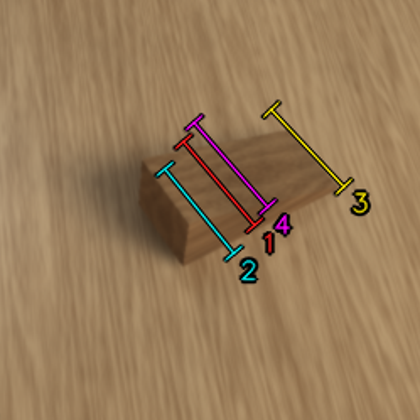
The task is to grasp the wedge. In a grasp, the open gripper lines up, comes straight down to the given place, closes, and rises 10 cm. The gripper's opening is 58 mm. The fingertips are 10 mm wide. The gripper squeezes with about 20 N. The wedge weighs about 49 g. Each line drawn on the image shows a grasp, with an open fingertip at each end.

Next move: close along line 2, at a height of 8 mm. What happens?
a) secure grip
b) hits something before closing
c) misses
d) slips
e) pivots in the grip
a
